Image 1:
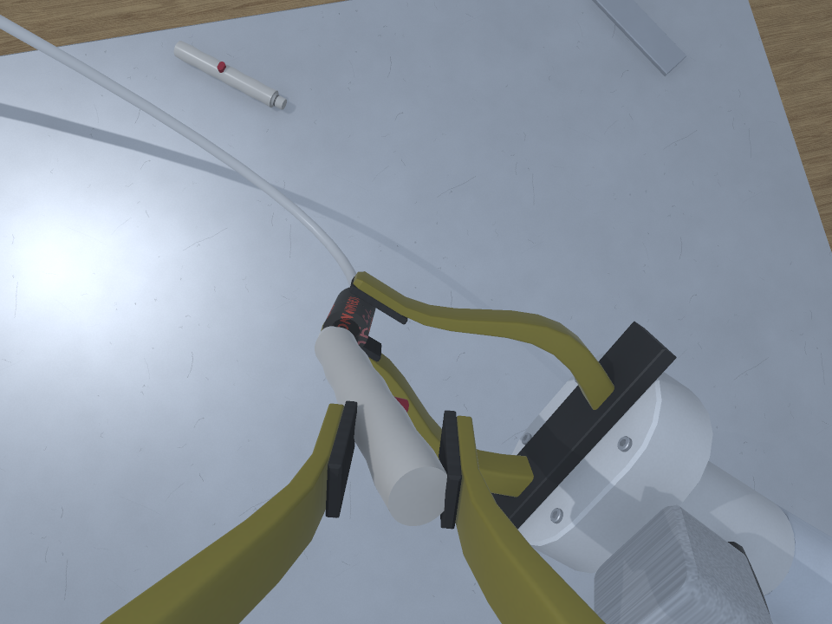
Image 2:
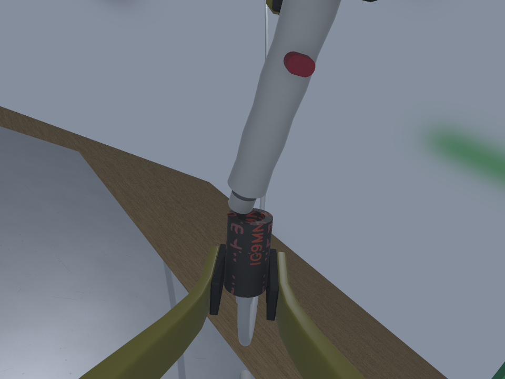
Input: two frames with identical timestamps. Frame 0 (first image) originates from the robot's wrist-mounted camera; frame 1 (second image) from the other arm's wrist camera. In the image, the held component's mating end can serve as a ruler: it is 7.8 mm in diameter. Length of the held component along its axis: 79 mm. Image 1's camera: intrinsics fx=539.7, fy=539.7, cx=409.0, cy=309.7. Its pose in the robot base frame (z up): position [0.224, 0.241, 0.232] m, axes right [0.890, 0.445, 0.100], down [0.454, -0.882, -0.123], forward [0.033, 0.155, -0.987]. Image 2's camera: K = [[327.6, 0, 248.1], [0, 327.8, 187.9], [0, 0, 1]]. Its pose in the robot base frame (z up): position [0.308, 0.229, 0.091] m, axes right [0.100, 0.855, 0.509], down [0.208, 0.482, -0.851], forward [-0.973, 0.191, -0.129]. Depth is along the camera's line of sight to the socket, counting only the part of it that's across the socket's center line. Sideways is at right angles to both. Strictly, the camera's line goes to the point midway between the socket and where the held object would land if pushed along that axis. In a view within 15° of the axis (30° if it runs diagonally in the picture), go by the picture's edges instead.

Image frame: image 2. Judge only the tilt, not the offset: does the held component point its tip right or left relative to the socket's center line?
Left
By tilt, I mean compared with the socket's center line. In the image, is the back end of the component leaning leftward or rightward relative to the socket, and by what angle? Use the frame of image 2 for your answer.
Rightward, 13°
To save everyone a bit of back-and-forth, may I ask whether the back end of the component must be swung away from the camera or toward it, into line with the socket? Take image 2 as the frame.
Away
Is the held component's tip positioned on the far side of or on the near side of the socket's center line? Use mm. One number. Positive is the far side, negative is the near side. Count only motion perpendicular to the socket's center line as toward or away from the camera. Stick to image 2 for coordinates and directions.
2.8
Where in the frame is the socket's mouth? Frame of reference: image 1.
(345, 332)
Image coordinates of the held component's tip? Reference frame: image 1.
(330, 338)
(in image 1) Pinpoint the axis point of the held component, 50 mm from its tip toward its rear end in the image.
(374, 416)
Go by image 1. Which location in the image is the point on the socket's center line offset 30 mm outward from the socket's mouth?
(327, 378)
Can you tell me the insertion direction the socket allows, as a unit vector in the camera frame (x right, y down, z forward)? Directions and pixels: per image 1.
[0.03, -0.34, 0.94]
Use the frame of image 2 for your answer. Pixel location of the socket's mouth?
(250, 215)
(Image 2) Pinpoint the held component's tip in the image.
(240, 206)
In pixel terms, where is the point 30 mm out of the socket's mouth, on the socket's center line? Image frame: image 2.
(257, 112)
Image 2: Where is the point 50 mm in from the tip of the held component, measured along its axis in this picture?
(300, 33)
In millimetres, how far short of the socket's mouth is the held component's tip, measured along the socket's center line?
1.8 mm
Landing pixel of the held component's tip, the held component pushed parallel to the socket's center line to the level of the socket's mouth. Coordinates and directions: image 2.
(239, 211)
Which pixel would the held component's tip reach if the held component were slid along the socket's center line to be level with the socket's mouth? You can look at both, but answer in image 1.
(331, 336)
